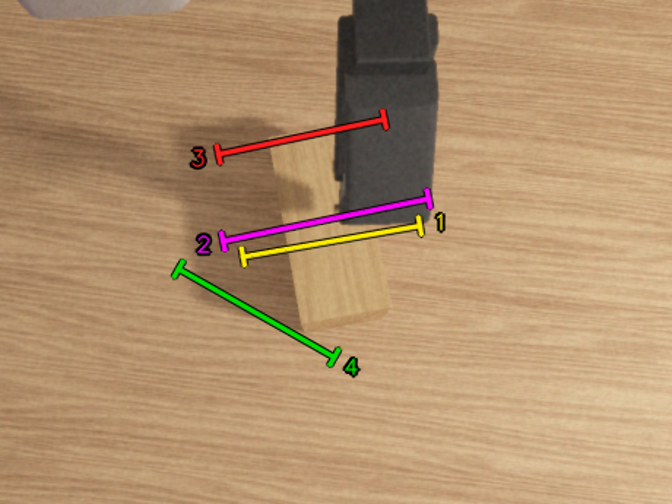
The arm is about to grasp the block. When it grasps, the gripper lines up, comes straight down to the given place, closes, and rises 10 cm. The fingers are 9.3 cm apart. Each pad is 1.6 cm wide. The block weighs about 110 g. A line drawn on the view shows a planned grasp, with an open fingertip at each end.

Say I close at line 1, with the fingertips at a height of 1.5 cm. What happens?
It's held firmly, and lifts cleanly.
